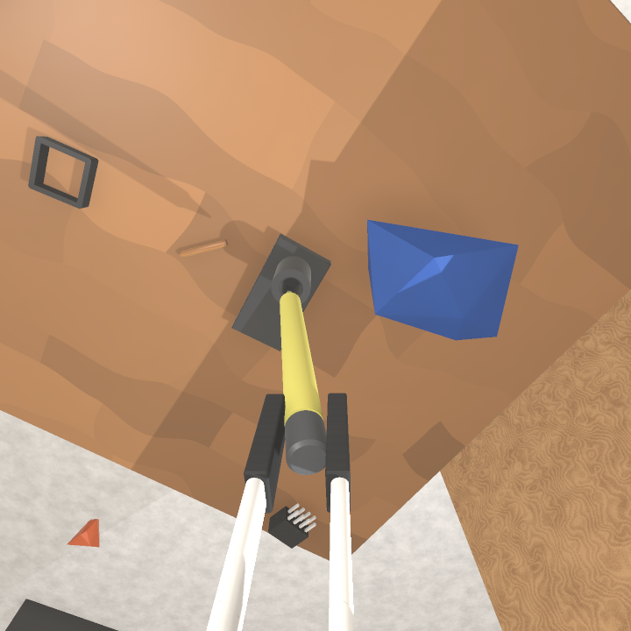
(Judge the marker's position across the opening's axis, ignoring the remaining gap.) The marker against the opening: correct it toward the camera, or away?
away

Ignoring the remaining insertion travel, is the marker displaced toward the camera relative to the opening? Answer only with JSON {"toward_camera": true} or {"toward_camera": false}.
{"toward_camera": true}

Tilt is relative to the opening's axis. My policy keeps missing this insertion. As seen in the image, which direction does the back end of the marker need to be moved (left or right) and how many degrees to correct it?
Left, 5 degrees

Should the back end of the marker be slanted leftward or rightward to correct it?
It should be slanted leftward.

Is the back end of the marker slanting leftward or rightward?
It slants rightward.

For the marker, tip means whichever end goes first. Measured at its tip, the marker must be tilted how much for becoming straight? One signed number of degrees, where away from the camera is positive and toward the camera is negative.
-3°

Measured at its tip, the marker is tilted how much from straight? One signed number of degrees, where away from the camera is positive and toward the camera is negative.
+3°
